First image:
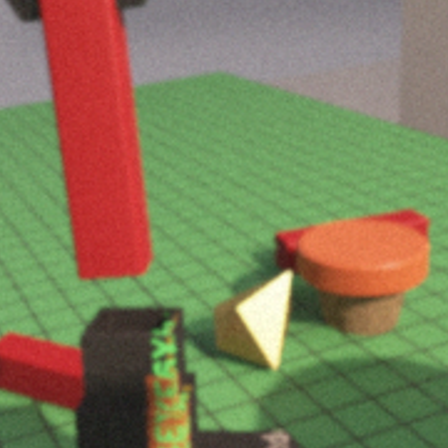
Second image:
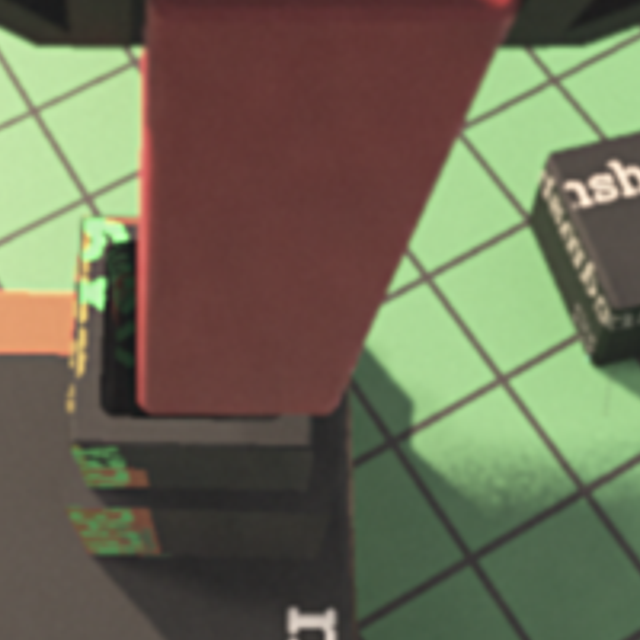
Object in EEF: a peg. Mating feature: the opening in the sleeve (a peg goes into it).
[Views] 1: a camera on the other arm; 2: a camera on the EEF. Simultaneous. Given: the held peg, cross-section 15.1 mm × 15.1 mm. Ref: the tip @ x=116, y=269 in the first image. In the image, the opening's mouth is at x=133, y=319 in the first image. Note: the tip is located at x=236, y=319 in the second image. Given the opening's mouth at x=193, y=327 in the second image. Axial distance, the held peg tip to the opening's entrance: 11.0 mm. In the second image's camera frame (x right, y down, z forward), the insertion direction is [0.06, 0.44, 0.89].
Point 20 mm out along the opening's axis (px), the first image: x=128, y=232
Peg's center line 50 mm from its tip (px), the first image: x=86, y=40
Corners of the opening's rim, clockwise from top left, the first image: x=107, y=309, x=172, y=309, x=162, y=331, x=91, y=331
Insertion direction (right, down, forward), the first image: [0.06, 0.97, 0.22]
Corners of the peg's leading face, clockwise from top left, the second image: x=143, y=232, x=323, y=232, x=333, y=410, x=144, y=410
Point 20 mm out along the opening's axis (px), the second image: x=186, y=251
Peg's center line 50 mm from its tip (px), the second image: x=295, y=21
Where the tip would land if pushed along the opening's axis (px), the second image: x=236, y=357
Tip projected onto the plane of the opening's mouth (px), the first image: x=119, y=316
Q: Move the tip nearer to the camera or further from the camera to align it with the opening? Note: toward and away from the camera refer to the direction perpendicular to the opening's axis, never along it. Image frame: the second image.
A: Further
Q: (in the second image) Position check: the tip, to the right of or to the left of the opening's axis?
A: Right
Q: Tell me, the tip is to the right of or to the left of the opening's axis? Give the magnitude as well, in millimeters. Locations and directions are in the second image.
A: Right, 3.5 mm
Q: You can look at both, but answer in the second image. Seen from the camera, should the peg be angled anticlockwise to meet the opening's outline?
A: No
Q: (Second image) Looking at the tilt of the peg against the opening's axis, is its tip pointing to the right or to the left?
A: Left
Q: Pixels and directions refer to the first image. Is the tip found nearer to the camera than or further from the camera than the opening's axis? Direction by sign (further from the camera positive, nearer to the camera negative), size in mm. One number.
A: 3.2
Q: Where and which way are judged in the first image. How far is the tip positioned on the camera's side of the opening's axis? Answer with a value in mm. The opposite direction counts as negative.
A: -3.2
